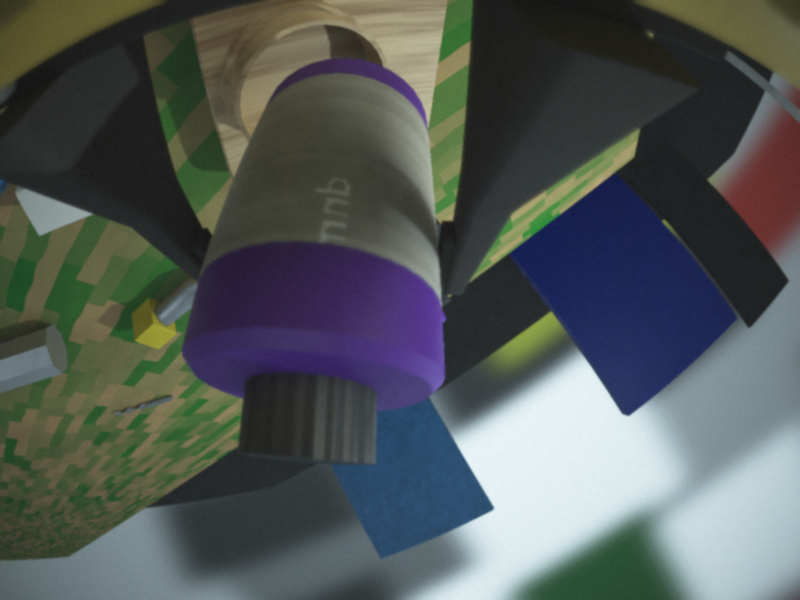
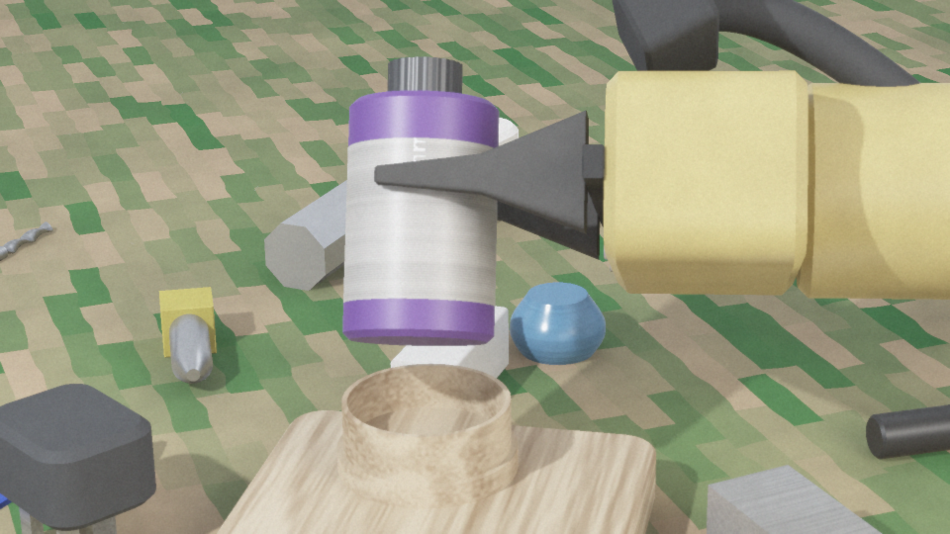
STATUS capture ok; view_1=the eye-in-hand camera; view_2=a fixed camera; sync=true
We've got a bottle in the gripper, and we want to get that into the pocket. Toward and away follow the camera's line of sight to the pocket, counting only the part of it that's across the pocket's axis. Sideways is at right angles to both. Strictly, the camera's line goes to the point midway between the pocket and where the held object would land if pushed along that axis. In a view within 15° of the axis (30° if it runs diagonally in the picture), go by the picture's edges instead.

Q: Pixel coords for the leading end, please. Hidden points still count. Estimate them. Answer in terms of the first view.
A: (345, 126)

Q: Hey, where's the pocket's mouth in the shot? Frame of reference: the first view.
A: (316, 96)

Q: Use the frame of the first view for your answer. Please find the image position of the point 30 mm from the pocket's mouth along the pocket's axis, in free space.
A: (352, 142)

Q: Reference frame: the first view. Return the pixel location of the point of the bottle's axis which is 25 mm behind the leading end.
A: (334, 188)

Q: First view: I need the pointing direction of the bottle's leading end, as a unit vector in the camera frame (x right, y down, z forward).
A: [0.00, -0.89, 0.46]

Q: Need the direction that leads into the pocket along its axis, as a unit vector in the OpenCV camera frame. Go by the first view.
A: [-0.47, -0.77, 0.43]

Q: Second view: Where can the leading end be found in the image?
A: (418, 341)

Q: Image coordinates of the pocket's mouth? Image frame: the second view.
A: (426, 398)

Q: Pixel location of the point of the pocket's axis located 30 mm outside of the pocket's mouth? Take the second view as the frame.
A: (423, 307)

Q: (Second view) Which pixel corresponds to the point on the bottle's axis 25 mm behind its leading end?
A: (420, 258)

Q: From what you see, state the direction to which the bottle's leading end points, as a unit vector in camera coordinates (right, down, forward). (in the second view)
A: [-0.02, 0.99, -0.11]

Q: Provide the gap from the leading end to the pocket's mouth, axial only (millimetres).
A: 19.8

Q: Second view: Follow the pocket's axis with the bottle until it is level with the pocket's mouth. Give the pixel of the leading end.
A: (419, 401)

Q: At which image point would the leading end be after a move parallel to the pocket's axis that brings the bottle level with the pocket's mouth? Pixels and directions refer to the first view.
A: (322, 98)

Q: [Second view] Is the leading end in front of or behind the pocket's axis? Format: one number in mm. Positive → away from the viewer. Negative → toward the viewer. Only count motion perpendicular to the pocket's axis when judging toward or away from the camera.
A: -1.6

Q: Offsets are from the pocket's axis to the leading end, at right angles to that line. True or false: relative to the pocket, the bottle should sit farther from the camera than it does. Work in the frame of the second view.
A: True

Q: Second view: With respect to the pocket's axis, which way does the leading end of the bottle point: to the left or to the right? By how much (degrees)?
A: 3.0° left

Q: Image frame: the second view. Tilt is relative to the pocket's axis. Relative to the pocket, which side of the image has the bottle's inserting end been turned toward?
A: Left

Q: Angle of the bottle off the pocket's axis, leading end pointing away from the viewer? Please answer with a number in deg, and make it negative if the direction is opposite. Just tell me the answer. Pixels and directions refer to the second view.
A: -27.8

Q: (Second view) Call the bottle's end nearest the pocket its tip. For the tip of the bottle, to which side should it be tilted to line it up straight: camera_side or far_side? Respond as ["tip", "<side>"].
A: ["tip", "far_side"]

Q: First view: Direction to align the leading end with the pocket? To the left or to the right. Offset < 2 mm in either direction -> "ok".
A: ok
